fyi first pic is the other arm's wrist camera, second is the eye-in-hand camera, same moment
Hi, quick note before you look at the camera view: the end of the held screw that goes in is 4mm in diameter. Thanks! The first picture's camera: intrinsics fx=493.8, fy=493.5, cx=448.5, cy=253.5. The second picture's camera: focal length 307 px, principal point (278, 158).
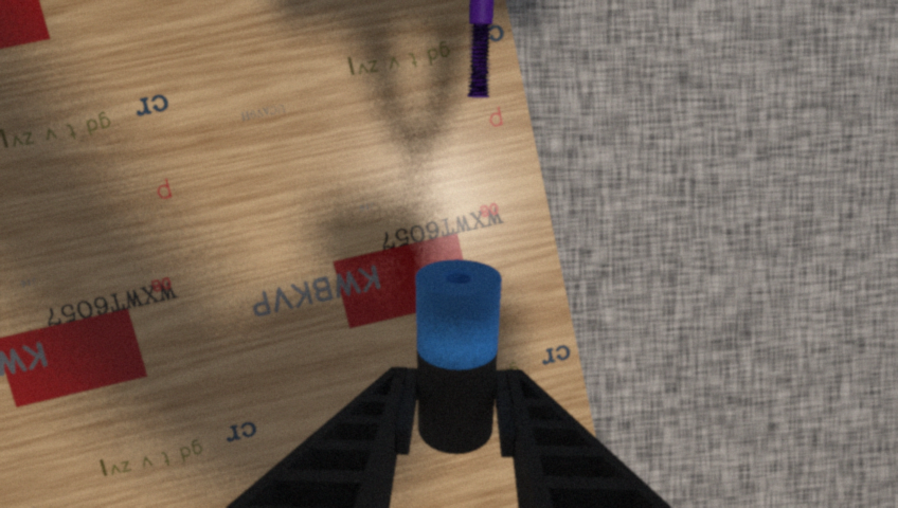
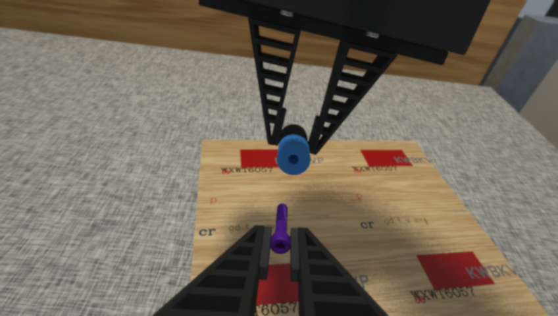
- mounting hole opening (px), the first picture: (458, 276)
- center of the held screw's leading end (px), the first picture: (478, 96)
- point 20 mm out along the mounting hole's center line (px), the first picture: (461, 164)
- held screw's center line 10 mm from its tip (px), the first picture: (480, 32)
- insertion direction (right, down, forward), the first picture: [-0.01, 0.92, 0.38]
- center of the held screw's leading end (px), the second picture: (282, 207)
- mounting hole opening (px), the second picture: (293, 159)
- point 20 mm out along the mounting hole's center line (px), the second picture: (294, 178)
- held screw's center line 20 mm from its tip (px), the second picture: (280, 240)
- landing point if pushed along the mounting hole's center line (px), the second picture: (283, 174)
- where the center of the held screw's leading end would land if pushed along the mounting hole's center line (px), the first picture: (472, 259)

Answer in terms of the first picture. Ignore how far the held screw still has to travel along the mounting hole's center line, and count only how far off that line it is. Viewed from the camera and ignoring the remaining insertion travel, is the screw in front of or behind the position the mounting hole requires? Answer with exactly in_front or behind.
behind

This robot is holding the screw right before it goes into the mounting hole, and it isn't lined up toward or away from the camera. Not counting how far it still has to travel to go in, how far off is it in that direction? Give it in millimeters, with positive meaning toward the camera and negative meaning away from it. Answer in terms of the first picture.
-8 mm

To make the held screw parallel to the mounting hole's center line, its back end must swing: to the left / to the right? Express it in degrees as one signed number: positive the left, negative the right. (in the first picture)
0
